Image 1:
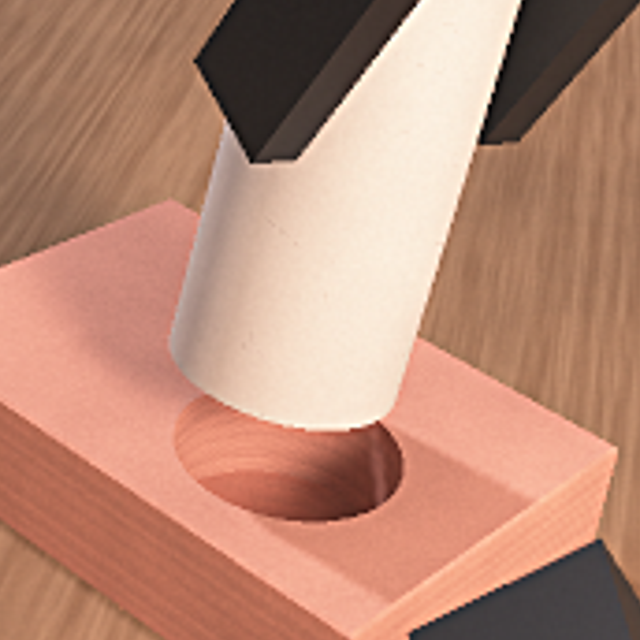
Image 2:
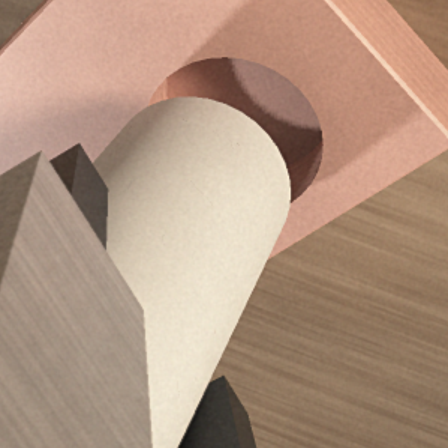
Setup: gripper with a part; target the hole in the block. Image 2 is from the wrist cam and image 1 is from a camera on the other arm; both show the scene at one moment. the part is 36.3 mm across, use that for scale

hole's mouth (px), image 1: (288, 448)
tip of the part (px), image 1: (283, 365)
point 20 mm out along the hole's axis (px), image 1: (309, 340)
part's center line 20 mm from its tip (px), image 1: (315, 251)
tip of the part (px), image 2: (198, 185)
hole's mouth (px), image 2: (231, 141)
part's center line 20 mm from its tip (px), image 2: (164, 236)
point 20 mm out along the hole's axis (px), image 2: (208, 197)
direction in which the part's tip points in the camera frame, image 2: [0.36, -0.53, 0.76]
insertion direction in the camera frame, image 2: [0.30, -0.62, 0.72]
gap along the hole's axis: 12.9 mm
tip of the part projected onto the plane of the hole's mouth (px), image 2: (213, 150)
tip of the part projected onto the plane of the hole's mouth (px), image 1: (270, 433)

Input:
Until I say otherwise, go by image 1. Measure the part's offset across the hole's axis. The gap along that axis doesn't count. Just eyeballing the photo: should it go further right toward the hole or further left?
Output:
It should go further right.

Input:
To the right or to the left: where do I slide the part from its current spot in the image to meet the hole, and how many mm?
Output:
To the right, 3.2 mm

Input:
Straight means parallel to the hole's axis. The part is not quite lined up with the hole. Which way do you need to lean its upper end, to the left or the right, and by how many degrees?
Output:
To the left, 5°

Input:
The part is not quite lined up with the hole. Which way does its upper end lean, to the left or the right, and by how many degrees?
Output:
To the right, 5°

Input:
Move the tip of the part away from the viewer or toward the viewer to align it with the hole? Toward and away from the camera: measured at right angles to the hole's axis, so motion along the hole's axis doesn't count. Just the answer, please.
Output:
toward

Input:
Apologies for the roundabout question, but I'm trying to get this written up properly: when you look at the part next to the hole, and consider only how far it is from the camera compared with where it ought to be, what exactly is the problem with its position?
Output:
It's too far from the camera

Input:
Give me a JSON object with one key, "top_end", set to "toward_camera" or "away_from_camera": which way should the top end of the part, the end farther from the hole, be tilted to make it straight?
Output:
{"top_end": "toward_camera"}
